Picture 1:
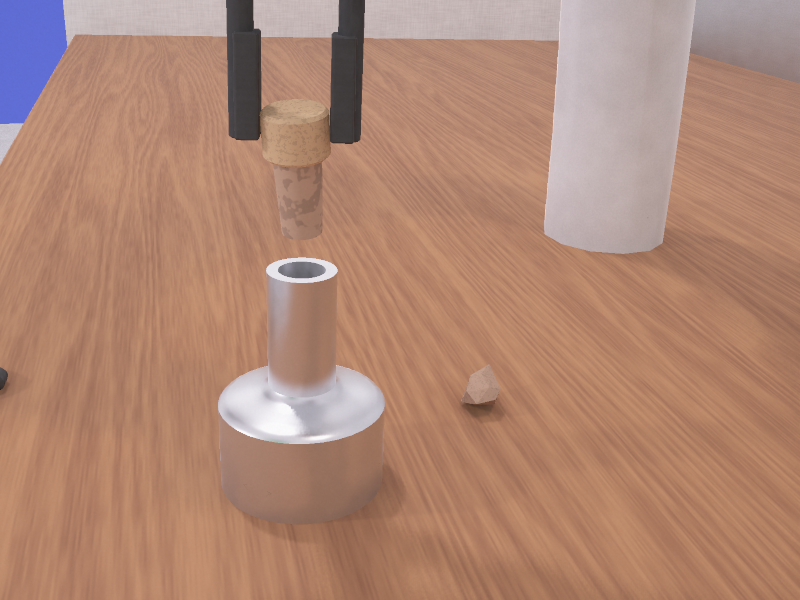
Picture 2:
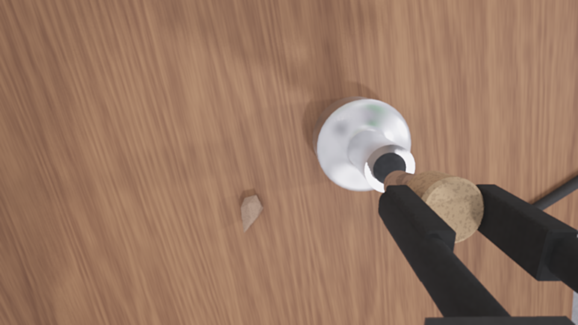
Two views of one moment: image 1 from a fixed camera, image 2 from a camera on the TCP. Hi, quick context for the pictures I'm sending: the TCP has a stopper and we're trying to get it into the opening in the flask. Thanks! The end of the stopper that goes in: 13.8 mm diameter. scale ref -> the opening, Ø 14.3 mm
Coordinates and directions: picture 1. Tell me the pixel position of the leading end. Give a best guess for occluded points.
[302, 231]
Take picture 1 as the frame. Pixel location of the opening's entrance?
[301, 269]
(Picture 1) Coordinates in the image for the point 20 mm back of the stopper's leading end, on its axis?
[298, 168]
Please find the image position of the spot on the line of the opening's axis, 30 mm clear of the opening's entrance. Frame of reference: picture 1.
[301, 171]
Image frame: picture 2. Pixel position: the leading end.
[398, 185]
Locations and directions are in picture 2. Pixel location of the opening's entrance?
[389, 168]
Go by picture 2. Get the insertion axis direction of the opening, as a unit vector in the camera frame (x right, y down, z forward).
[-0.02, -0.26, 0.97]
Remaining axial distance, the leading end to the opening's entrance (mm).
11 mm
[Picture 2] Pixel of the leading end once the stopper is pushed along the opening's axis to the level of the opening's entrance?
[389, 177]
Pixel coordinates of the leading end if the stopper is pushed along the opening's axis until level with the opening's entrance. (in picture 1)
[302, 265]
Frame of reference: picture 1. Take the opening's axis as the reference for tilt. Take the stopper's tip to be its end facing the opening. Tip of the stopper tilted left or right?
Right
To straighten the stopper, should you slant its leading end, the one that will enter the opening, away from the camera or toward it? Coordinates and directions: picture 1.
toward
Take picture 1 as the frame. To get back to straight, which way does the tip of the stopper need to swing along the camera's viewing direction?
Toward the camera
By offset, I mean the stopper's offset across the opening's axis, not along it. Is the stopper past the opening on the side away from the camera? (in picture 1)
Yes
